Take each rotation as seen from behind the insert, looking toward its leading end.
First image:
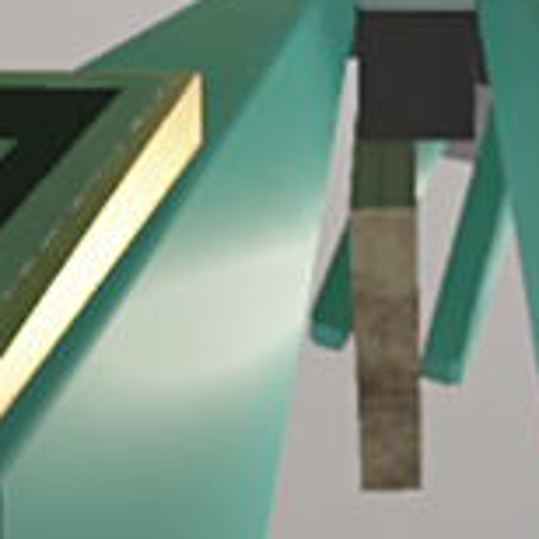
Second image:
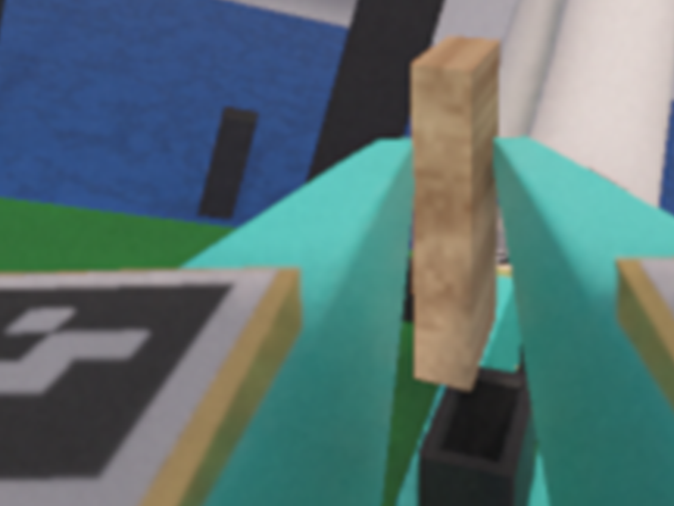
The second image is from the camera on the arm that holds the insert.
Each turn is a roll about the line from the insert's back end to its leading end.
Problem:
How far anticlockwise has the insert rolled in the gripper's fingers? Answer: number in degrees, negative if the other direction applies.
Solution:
-17
